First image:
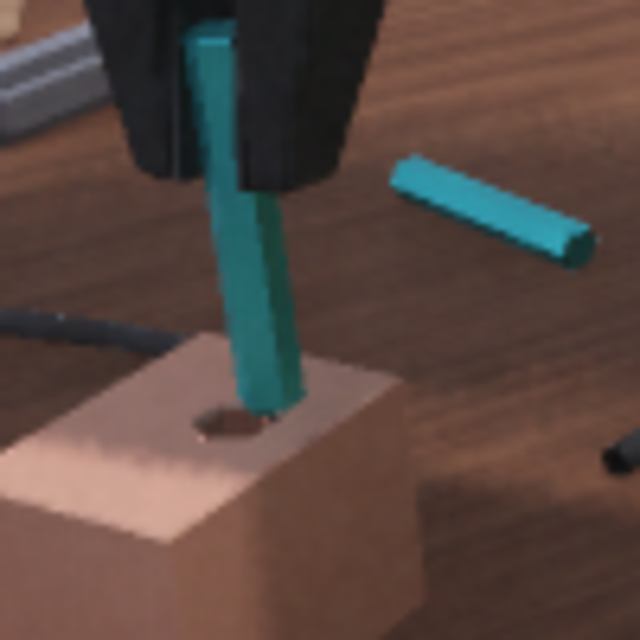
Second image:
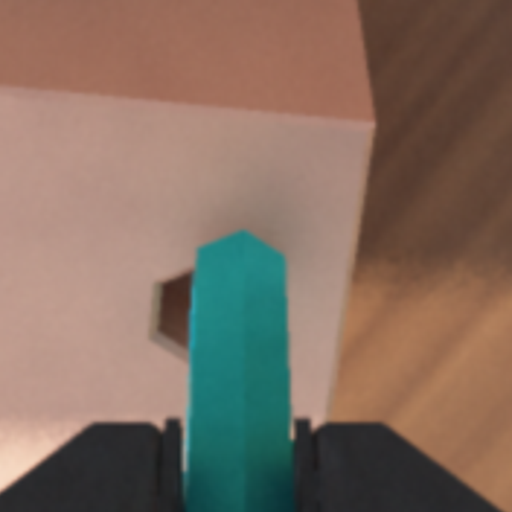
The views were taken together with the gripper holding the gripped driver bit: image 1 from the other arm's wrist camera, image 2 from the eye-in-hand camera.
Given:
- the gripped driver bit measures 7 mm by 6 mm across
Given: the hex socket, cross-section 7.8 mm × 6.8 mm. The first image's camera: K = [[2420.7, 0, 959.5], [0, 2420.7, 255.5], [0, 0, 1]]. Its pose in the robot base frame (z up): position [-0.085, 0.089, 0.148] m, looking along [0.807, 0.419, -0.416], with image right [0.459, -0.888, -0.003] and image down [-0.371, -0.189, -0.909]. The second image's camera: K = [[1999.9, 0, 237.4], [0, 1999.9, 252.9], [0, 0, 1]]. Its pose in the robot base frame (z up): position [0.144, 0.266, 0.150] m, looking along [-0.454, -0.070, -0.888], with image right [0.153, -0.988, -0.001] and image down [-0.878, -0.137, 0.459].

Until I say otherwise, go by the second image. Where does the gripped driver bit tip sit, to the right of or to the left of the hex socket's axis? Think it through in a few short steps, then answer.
Leading end at x=238, y=271, hex socket at x=207, y=315
Gap along the axis ≈ 0.6 mm
Pushed straight in, it lands at x=238, y=267
Its miss has a component of 30.0 px to the right
Scale that way ≈ 14.5 px/mm
Offset = 30.0 / 14.5 = 2.1 mm
Answer: Right
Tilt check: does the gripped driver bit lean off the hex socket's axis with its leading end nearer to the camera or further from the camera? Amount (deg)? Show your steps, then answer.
If it were straight, the gripped driver bit would be seen about 28° from end-on
It's seen about 29° from end-on
Its tail end leans 29 - 28 = 1° further from the camera, so its leading end points nearer to the camera
Answer: Nearer, 1°
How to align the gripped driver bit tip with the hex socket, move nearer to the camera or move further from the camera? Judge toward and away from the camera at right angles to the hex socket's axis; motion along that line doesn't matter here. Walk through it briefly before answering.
The second image: leading end at x=238, y=271, hex socket at x=207, y=315
The first image: leading end at x=273, y=402, hex socket at x=235, y=420
Let g be the gap along the axis, d the offset away from the second image's camera, and s the offset to the right in the second image
s ≈ 2.1 mm
In the second image it looks -3.1 mm out along the axis: 0.49 g + 0.87 d - 0.01 s = -3.1
In the first image it looks 1.3 mm out along the axis: 0.89 g - 0.36 d - 0.28 s = 1.3
Solving: g = 0.6 mm, d = -3.9 mm
Answer: Further
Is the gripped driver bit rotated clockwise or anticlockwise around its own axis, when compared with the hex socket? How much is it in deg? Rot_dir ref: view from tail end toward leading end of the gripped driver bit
0°
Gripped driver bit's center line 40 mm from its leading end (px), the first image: x=220, y=42
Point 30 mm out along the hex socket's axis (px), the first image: x=196, y=152
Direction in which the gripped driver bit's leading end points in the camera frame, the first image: [0.01, 0.90, 0.43]
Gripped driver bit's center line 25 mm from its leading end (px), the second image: x=237, y=480
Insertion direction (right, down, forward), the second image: [0.00, -0.46, 0.89]
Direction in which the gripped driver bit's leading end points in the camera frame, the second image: [0.00, -0.47, 0.88]
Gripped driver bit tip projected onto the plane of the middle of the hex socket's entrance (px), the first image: x=273, y=407
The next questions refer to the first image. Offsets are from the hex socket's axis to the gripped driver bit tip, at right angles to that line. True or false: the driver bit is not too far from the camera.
False
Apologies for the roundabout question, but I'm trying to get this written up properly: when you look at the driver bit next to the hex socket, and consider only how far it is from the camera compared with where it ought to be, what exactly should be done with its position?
Move it closer to the camera
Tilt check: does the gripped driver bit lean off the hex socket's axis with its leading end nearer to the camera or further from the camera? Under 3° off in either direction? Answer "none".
none
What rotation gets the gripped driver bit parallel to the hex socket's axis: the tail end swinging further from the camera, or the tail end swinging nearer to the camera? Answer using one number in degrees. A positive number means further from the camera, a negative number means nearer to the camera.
1
